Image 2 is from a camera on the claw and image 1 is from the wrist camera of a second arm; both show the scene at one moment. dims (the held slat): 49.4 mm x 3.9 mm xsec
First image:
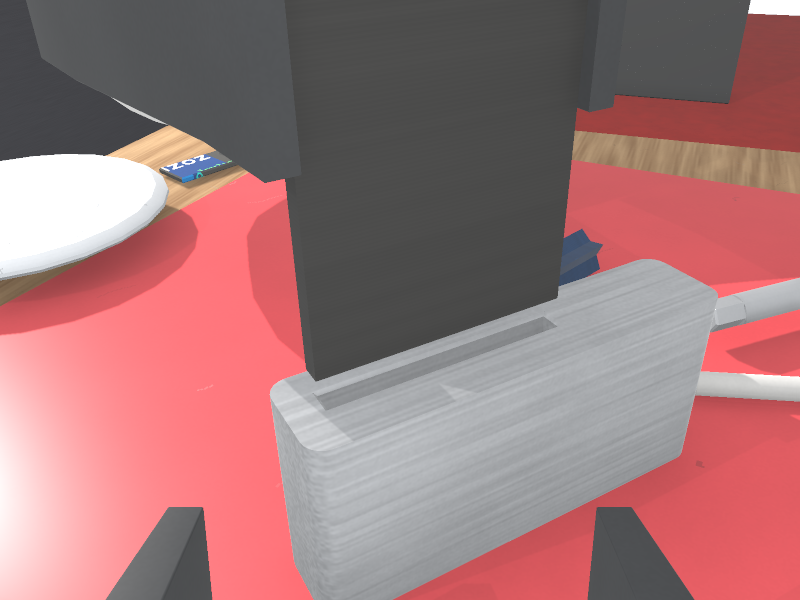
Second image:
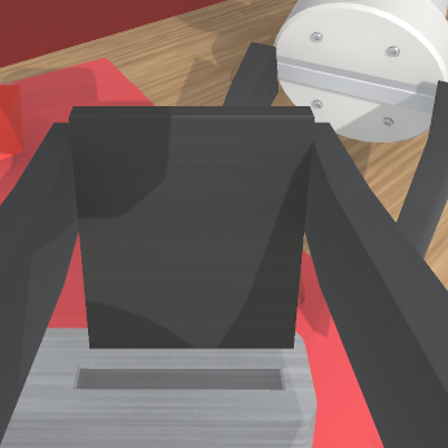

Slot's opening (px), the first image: (445, 356)
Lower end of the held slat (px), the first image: (440, 332)
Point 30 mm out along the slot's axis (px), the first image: (446, 207)
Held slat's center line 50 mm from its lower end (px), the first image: (442, 35)
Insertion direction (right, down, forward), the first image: [0.02, 0.86, 0.52]
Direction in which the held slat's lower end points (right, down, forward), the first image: [0.02, 0.86, 0.52]
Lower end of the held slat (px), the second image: (191, 341)
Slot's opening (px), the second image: (179, 376)
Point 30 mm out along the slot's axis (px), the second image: (178, 284)
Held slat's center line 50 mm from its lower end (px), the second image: (191, 173)
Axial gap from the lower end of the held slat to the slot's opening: 8 mm
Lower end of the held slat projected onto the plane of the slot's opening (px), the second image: (191, 364)
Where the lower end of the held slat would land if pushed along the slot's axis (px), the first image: (439, 369)

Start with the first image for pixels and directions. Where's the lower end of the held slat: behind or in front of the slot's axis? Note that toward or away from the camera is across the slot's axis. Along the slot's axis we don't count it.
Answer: In front

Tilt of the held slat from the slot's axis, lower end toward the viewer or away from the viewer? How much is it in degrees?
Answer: 0°

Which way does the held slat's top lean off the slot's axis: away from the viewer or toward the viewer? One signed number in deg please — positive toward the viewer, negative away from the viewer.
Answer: 0

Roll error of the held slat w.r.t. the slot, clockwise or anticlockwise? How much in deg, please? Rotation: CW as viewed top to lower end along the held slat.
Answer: 0°
